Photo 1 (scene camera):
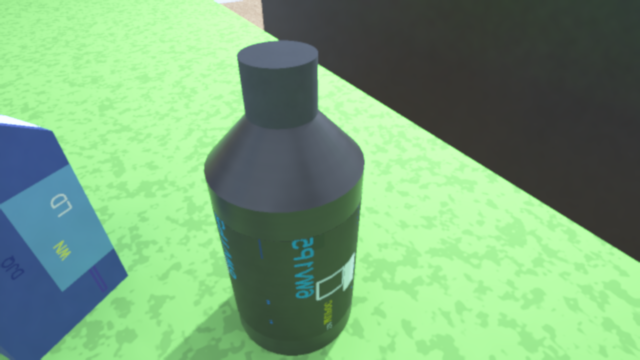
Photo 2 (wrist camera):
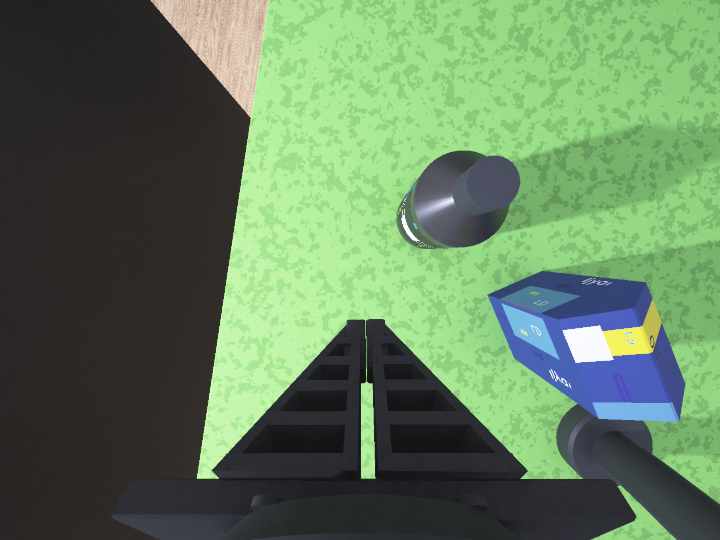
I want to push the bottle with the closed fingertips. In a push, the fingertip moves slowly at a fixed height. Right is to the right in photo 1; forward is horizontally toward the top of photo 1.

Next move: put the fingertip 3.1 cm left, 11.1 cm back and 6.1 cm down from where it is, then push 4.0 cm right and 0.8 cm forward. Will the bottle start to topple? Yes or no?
Yes
